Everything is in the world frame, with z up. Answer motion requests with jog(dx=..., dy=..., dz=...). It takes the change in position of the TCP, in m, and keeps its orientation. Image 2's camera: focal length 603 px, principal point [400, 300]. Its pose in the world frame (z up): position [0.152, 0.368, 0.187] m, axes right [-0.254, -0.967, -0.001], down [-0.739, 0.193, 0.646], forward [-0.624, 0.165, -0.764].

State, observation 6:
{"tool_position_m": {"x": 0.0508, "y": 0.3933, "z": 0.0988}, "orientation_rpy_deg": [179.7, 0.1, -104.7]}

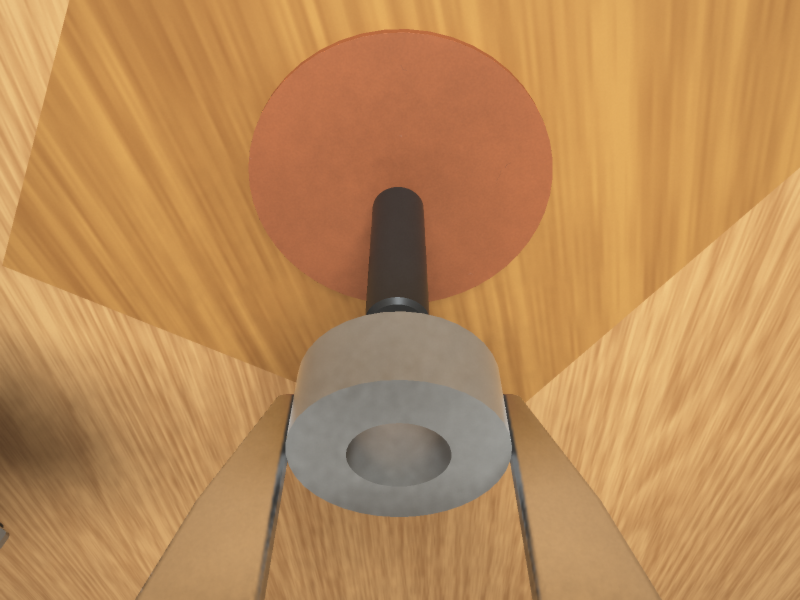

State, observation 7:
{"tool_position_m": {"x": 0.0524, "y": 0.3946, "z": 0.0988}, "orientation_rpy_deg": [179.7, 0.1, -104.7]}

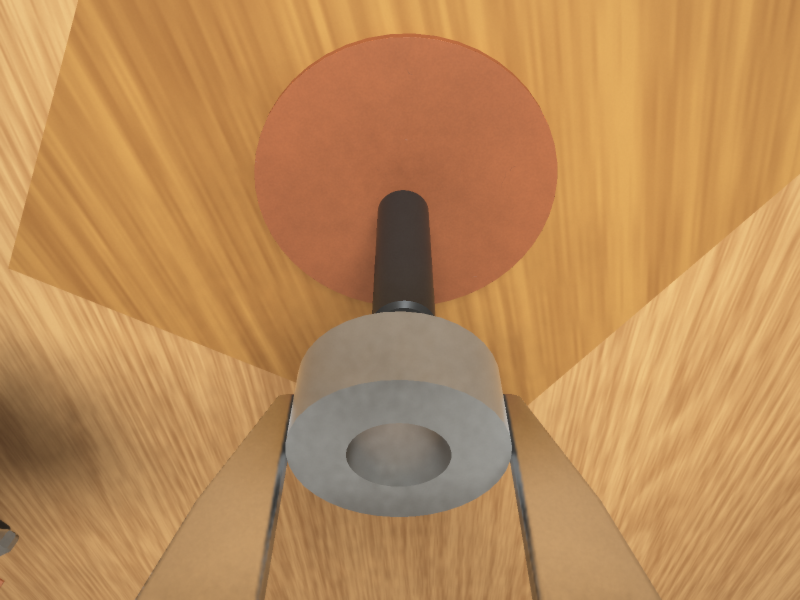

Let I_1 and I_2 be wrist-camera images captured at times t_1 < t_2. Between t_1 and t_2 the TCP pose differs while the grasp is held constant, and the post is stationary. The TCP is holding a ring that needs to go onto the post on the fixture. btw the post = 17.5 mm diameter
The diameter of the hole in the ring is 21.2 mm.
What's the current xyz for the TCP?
{"x": 0.0524, "y": 0.3946, "z": 0.0988}

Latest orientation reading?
[179.7, 0.1, -104.7]

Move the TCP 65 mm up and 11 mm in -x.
jog(dx=-0.0110, dy=0.0000, dz=0.0650)

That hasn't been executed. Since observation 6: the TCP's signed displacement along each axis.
{"x": 0.0016, "y": 0.0013, "z": 0.0000}
